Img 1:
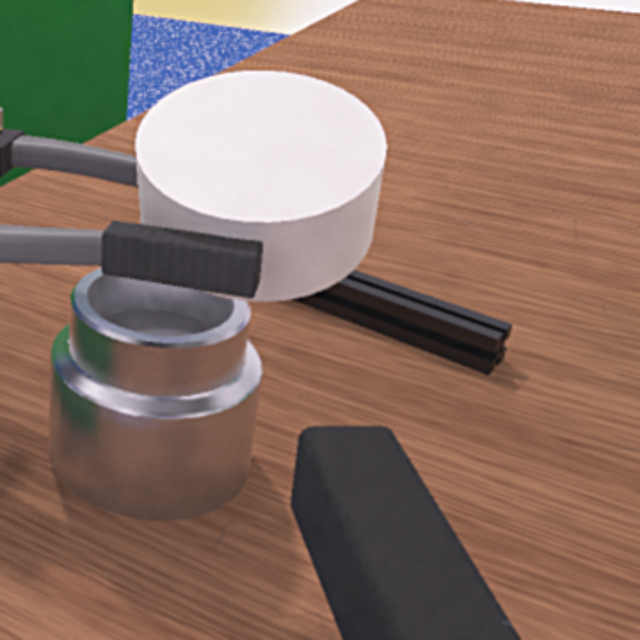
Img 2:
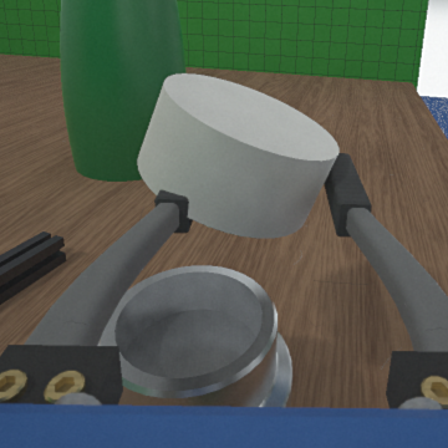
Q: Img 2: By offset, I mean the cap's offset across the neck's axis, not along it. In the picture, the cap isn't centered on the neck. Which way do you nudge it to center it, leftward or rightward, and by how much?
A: Leftward, 11.1 mm
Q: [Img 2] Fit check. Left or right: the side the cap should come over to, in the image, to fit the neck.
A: Left
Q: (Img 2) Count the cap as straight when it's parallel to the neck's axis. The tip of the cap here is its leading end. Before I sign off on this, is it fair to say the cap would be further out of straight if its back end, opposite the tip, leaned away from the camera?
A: No
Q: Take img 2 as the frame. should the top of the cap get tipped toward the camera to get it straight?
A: no
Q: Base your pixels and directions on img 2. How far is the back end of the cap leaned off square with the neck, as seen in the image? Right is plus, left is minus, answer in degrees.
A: 20°
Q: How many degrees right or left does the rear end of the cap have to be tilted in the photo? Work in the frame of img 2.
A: 20° left.
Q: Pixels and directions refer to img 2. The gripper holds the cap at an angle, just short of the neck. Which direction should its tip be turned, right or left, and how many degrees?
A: Right, 20 degrees
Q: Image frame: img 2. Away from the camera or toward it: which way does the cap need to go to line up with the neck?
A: toward
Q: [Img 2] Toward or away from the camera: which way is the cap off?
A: Away from the camera
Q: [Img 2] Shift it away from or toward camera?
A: Toward
